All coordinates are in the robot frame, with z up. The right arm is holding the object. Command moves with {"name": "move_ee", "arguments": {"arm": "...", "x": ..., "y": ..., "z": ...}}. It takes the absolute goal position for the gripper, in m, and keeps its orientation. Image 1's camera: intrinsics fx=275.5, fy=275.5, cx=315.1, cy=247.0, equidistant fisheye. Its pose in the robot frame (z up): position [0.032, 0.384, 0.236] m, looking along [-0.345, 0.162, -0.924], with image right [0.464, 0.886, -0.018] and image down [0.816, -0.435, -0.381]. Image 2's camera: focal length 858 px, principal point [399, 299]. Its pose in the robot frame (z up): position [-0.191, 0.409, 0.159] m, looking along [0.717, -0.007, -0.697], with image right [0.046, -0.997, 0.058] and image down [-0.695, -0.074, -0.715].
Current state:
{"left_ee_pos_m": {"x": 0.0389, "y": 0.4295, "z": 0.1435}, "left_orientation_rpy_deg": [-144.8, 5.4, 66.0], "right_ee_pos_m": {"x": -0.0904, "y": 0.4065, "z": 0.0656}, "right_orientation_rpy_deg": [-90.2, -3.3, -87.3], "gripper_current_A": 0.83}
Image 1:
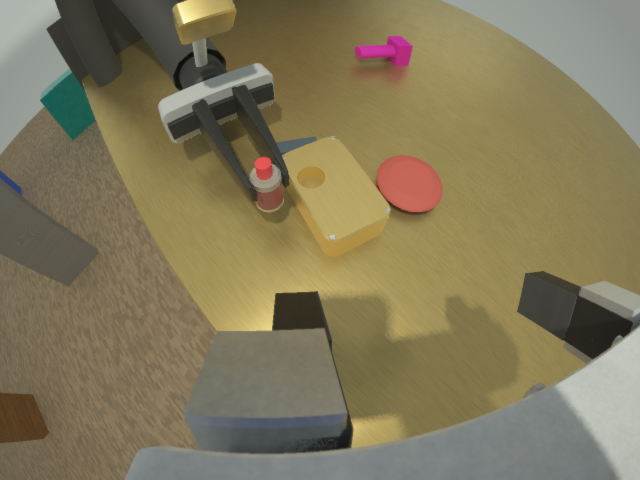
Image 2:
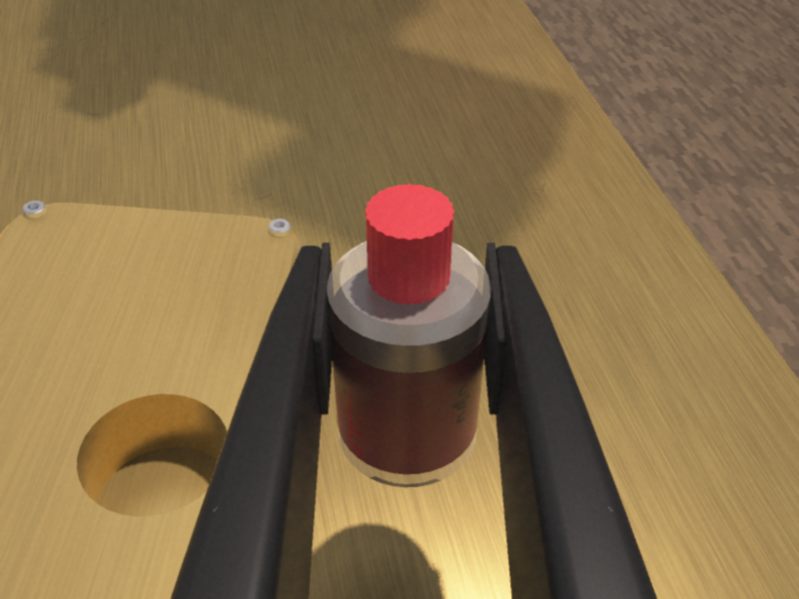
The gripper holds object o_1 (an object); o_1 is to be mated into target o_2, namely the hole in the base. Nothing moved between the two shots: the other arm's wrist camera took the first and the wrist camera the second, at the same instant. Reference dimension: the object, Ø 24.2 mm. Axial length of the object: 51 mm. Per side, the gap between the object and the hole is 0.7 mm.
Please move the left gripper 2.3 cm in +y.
{"name": "move_ee", "arguments": {"arm": "left", "x": 0.0389, "y": 0.4525, "z": 0.1435}}

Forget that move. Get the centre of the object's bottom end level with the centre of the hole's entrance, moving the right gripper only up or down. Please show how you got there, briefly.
Now at {"x": -0.0904, "y": 0.4065, "z": 0.0656}
Move by {"x": 0.0000, "y": 0.0000, "z": -0.0007}
x: -0.0904 + 0.0000 = -0.0904
y: 0.4065 + 0.0000 = 0.4065
z: 0.0656 - 0.0007 = 0.0649
Answer: {"name": "move_ee", "arguments": {"arm": "right", "x": -0.0904, "y": 0.4065, "z": 0.0649}}
